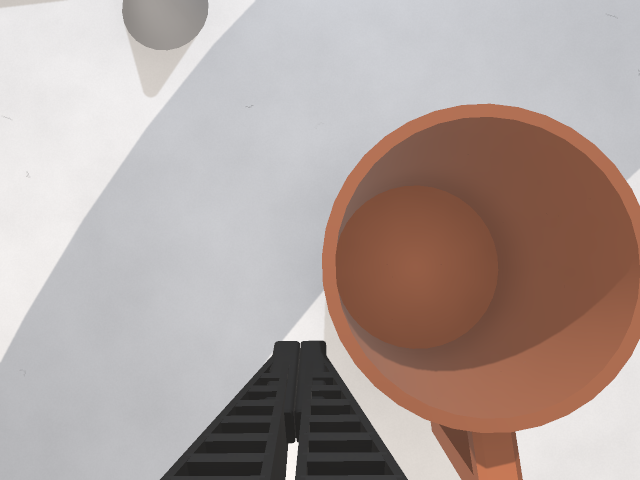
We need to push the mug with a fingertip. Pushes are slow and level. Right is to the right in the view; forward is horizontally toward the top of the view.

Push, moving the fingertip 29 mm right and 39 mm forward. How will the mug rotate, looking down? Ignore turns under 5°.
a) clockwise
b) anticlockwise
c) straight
a

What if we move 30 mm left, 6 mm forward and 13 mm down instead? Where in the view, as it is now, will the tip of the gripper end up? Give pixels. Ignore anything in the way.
[213, 328]
